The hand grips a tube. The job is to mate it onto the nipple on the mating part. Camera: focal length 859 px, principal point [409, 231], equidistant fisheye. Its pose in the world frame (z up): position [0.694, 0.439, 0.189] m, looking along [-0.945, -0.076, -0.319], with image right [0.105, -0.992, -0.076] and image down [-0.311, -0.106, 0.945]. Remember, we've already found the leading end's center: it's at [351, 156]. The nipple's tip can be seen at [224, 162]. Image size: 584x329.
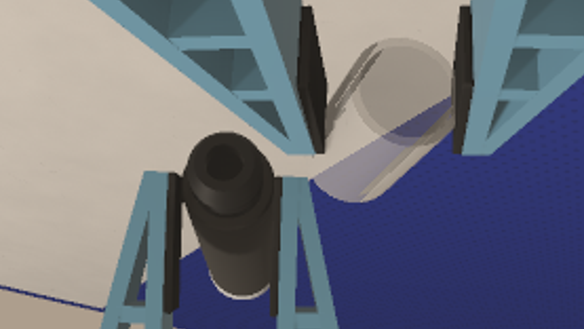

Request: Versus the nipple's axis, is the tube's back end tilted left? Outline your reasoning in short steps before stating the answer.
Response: Leading end at [351, 156]
30 mm back along its center line: [400, 99]
If it were straight, that would be at [367, 95]
The difference has a component of 33.2 px right
At about 6.04 px/mm, that's 33.2 / 6.04 = 5.5 mm
Its back end leans asin(5.5 / 30) = 11° that way, so its leading end points left
So: No
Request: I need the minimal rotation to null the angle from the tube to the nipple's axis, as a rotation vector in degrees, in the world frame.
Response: [-1, 0, 11]
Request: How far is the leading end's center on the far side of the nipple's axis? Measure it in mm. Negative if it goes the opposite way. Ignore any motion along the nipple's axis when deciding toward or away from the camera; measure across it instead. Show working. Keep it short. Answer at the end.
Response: Leading end at [351, 156], nipple at [224, 162]
Gap along the axis ≈ 3.7 mm
Pushed straight on, it lands at [350, 162]
Its miss has a component of 4.3 px farther from the camera
Scale that way ≈ 4.73 px/mm
Offset = 4.3 / 4.73 = 0.9 mm
So: +0.9
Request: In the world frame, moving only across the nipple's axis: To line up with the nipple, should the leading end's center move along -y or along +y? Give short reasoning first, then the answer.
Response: Move right ≈ -25.3 mm, along [-0.04, -0.99, -0.09]
Move farther from the camera ≈ -0.9 mm, along [0.06, 0.09, -0.99]
y: -25.3 × -0.99 + -0.9 × 0.09 = 25.0 mm
So: +y
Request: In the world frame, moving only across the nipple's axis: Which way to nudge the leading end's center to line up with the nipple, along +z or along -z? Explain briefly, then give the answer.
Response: Move right ≈ -25.3 mm, along [-0.04, -0.99, -0.09]
Move farther from the camera ≈ -0.9 mm, along [0.06, 0.09, -0.99]
z: -25.3 × -0.09 + -0.9 × -0.99 = 3.2 mm
So: +z
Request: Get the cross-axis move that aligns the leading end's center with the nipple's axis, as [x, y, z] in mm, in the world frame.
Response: [1.0, 25.1, 3.2]
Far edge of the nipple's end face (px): [225, 133]
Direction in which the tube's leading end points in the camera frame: [-0.33, 0.23, 0.92]
